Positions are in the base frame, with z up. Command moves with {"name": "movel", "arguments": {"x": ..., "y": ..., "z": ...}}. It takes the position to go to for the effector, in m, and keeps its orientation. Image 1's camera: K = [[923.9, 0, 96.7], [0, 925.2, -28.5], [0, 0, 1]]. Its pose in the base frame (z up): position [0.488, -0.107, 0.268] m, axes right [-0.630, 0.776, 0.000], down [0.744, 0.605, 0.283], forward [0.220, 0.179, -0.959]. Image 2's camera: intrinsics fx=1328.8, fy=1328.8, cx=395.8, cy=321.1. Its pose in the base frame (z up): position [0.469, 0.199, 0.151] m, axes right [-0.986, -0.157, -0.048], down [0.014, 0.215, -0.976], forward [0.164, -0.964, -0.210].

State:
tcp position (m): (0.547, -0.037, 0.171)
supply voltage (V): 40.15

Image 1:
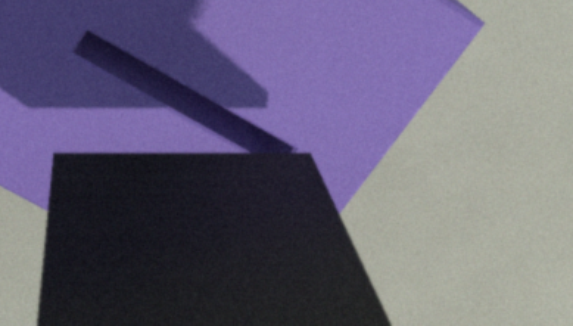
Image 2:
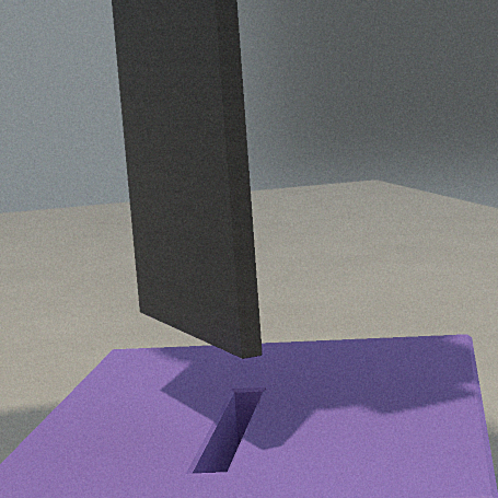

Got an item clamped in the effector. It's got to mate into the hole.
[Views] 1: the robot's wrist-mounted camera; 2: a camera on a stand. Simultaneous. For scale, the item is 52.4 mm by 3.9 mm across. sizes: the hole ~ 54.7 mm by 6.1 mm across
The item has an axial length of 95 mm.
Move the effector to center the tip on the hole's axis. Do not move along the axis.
{"name": "movel", "arguments": {"x": 0.542, "y": -0.038, "z": 0.171}}
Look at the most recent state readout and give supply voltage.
40.15 V
